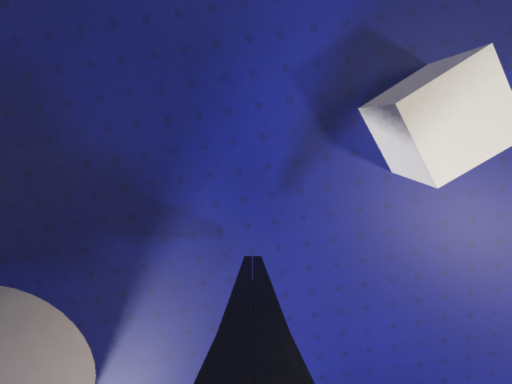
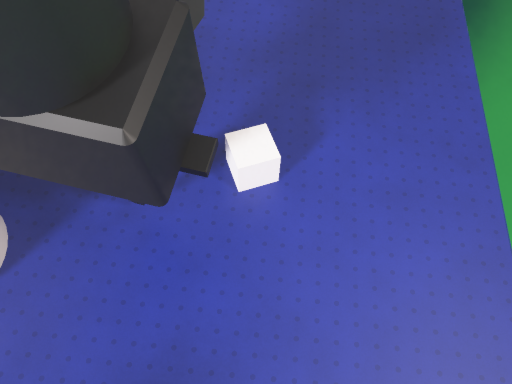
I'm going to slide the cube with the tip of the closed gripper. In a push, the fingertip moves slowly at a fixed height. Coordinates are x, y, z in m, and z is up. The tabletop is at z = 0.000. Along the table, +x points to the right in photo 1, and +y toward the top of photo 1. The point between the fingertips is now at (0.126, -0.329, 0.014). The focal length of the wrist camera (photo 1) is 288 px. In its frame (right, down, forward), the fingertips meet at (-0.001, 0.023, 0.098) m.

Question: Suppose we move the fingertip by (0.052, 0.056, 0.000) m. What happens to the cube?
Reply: It slides, and turns clockwise by about 45° (seen from above).
